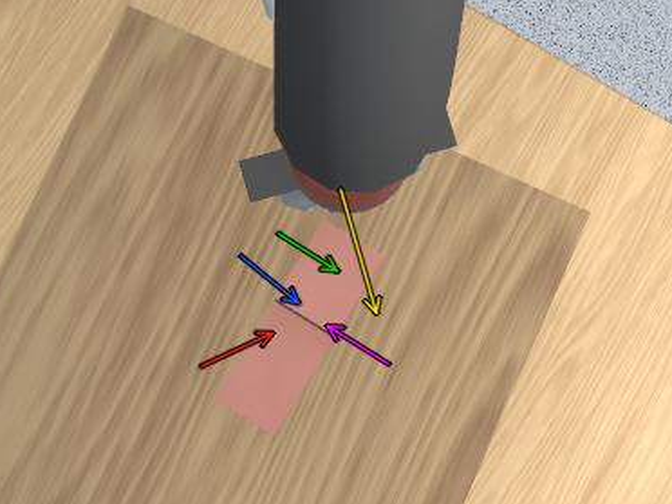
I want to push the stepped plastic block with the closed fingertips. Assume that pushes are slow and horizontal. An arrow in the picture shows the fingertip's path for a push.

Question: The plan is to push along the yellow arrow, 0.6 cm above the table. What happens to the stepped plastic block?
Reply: It slides, and turns clockwise by about 30° (seen from above).
